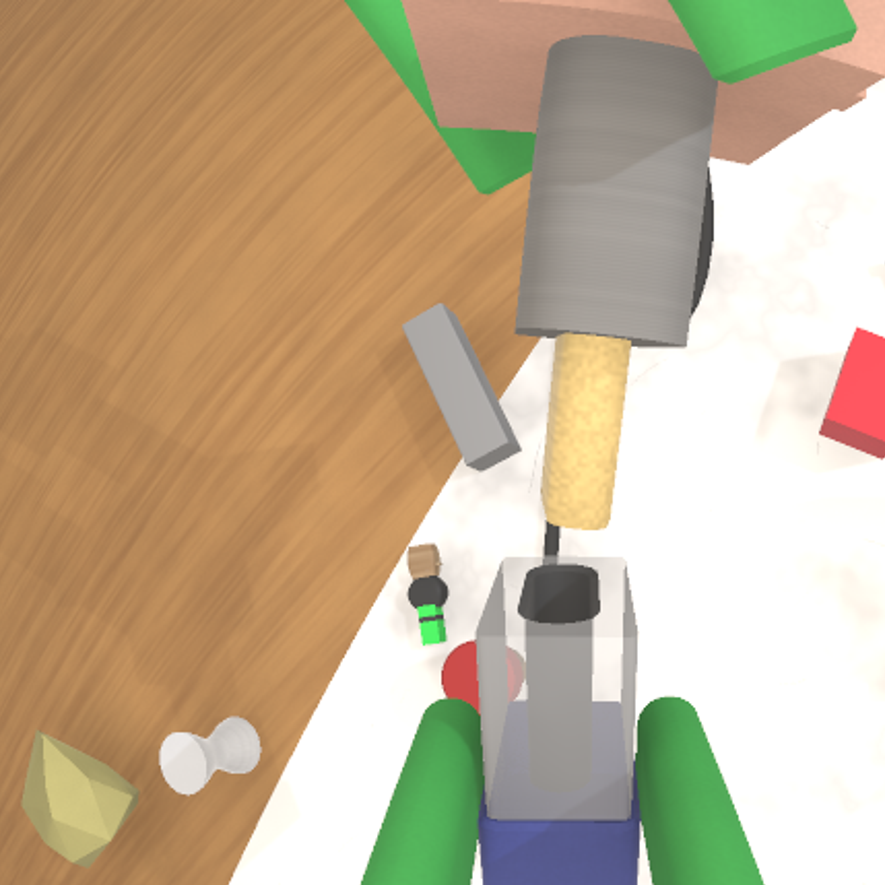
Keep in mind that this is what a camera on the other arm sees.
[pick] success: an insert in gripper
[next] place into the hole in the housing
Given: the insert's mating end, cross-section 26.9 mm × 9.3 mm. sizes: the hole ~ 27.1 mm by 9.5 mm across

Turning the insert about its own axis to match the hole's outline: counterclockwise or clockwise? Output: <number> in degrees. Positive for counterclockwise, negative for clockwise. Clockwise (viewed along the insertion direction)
-6

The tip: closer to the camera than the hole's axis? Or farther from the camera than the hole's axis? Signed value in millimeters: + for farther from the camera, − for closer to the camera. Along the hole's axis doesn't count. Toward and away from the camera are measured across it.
7.9

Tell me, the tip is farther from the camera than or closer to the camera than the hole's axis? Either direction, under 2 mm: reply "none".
Farther

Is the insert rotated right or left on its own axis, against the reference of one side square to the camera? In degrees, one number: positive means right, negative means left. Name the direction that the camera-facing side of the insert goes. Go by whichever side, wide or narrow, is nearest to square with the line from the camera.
6

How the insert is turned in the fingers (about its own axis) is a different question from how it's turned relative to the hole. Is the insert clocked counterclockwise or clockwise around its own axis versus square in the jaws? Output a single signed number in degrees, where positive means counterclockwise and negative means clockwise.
-20

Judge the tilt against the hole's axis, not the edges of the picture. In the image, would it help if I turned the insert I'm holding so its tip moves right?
Yes

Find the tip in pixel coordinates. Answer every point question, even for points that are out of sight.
(572, 511)

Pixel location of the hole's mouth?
(560, 590)

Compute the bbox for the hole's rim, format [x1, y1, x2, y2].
[524, 565, 593, 620]

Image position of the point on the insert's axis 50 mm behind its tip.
(607, 192)

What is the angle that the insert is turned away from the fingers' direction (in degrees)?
38°

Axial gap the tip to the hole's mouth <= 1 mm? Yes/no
No

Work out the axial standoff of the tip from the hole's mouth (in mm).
10.4 mm

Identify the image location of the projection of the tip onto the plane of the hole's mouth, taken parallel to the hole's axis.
(572, 575)

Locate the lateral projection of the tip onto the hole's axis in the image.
(560, 522)
